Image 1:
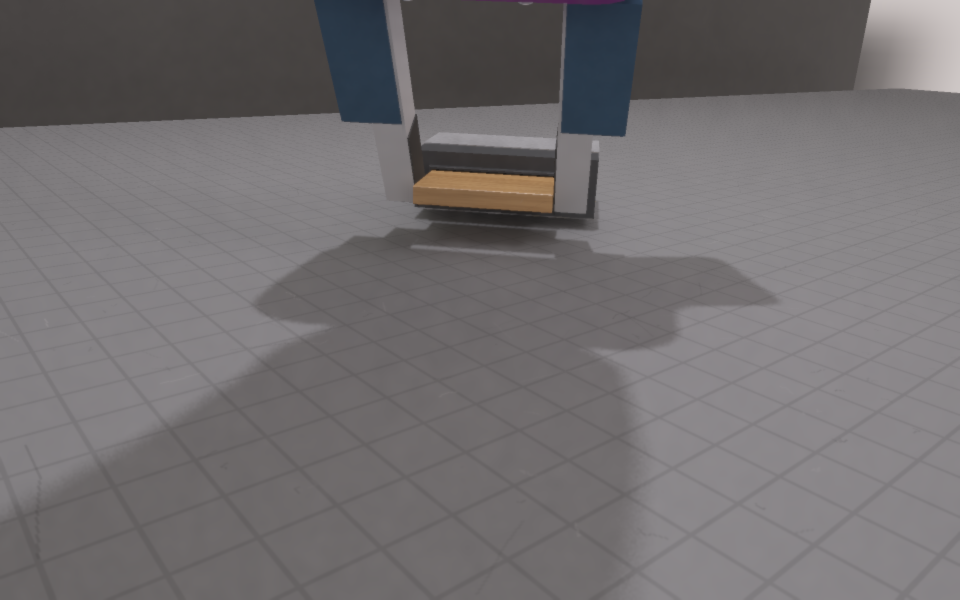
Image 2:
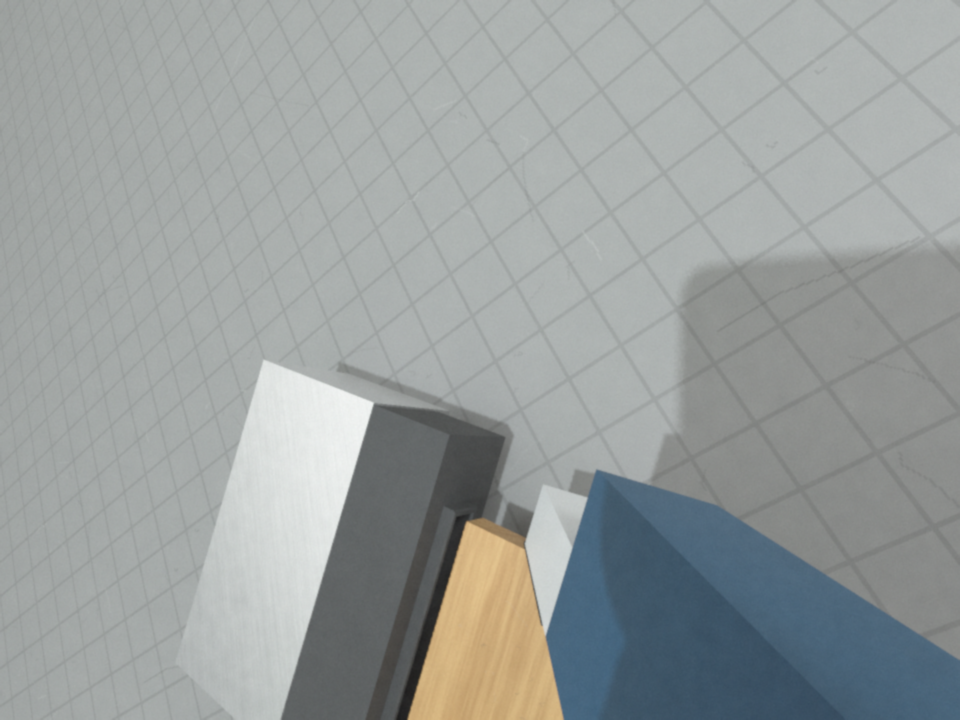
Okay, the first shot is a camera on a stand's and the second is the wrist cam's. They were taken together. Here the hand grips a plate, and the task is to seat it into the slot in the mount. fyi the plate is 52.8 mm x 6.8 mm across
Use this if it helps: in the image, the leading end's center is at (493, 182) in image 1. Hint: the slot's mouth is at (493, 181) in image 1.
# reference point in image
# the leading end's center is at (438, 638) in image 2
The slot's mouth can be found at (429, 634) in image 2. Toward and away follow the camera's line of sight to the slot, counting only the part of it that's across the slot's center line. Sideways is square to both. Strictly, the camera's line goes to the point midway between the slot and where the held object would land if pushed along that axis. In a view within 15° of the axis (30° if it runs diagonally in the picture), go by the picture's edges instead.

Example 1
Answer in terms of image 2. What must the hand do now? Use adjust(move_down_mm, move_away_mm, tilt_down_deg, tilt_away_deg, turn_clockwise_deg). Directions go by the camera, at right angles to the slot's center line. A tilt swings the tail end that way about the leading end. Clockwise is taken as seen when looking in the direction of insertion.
adjust(0.2, 0.2, 0, 0, 0)
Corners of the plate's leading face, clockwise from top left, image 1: (431, 170), (557, 177), (555, 194), (431, 186)
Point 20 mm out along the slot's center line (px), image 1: (487, 190)
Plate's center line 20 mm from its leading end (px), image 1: (487, 191)
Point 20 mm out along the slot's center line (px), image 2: (510, 685)
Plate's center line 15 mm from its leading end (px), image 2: (498, 677)
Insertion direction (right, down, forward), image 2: [-0.83, -0.25, 0.49]
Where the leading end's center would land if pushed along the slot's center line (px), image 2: (429, 633)
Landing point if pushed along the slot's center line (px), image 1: (494, 181)
